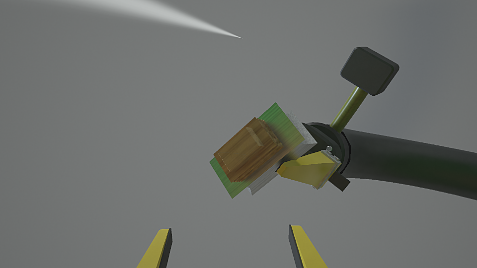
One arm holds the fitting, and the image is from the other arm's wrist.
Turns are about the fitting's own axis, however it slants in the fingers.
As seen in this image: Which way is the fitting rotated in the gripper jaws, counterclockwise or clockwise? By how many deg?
clockwise, 14 degrees
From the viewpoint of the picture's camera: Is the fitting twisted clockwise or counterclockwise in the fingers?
clockwise
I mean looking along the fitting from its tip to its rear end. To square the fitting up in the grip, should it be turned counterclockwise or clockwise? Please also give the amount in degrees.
counterclockwise, 14 degrees
